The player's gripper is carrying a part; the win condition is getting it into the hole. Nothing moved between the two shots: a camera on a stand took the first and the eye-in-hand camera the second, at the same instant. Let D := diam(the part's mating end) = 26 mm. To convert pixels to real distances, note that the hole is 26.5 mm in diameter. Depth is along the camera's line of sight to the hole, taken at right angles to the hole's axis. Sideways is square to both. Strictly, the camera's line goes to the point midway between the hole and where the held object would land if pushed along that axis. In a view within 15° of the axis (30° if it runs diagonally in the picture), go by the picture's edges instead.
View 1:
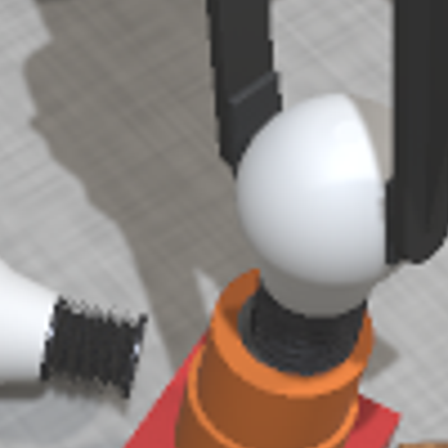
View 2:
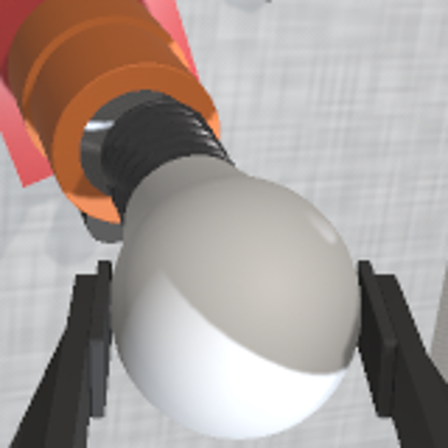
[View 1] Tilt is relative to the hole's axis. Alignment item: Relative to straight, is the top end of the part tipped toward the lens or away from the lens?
The top end is tipped 2° toward the lens.
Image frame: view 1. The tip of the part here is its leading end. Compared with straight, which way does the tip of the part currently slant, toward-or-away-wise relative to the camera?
Away from the camera
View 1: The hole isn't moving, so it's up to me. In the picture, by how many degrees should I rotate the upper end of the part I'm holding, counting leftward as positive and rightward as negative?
-3°
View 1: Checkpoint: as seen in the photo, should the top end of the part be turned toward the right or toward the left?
right
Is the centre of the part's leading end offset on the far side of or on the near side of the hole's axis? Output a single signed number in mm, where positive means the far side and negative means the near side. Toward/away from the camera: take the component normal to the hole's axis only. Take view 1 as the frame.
-2
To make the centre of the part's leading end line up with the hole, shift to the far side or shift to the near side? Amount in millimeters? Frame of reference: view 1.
2 mm to the far side
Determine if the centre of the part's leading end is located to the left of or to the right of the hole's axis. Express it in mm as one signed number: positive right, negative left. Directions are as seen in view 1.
3
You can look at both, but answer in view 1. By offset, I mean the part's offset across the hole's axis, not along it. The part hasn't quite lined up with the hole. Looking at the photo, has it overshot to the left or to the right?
It has overshot to the right.
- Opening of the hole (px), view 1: (292, 327)
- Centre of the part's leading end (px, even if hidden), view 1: (303, 332)
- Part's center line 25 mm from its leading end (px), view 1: (317, 271)
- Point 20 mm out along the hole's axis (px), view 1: (308, 278)
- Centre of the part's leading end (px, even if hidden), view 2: (155, 149)
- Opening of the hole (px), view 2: (138, 145)
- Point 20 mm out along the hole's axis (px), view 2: (164, 188)
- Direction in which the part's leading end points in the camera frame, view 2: [-0.27, -0.34, 0.90]
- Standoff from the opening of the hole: 2 mm
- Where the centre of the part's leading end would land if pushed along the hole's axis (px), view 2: (152, 145)
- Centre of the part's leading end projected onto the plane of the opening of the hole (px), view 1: (301, 337)
